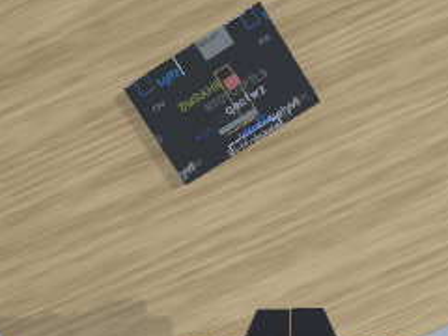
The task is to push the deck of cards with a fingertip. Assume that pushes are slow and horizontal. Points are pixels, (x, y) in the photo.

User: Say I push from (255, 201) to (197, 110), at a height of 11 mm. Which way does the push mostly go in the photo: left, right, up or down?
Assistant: up

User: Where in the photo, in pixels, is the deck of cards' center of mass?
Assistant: (224, 95)

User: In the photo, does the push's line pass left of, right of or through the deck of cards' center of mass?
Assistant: Left of it

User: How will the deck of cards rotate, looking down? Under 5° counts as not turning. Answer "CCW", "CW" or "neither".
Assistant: CW
